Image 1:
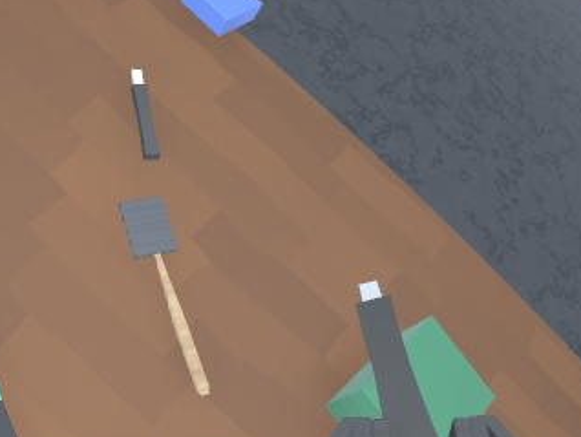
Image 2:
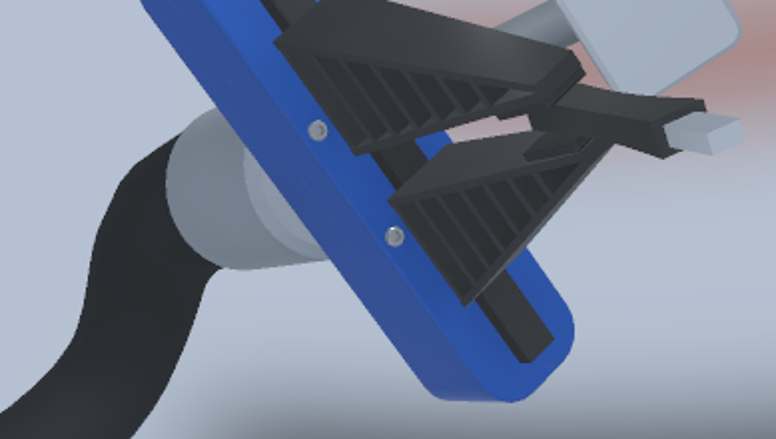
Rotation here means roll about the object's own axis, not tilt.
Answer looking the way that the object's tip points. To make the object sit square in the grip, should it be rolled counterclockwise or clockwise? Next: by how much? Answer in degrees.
15° clockwise
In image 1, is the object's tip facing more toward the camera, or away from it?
away
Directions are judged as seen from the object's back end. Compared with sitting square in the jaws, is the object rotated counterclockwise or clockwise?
counterclockwise
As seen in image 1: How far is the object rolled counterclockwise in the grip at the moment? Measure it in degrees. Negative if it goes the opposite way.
15
